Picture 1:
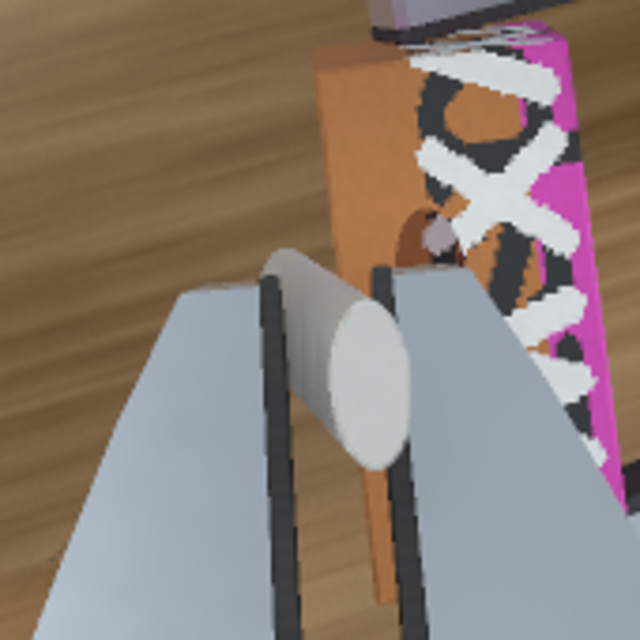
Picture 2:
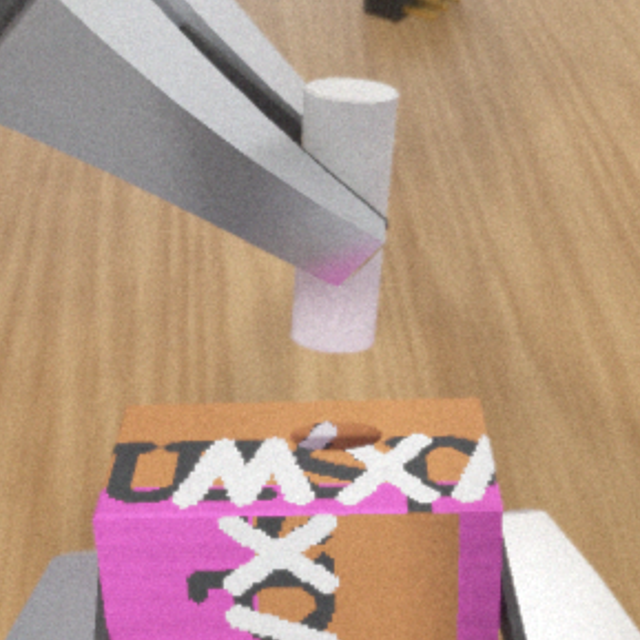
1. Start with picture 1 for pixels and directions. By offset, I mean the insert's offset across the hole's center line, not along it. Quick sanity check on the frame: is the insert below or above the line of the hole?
Below
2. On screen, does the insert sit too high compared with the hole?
No
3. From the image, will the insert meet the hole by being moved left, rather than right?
No
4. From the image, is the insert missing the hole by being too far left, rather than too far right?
Yes
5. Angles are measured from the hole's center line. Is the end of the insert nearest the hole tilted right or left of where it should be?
left
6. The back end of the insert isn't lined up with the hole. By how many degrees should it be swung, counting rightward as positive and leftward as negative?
-8.6°
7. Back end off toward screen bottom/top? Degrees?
Toward screen top, 5.9°
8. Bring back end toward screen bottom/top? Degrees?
Toward screen bottom, 5.9°
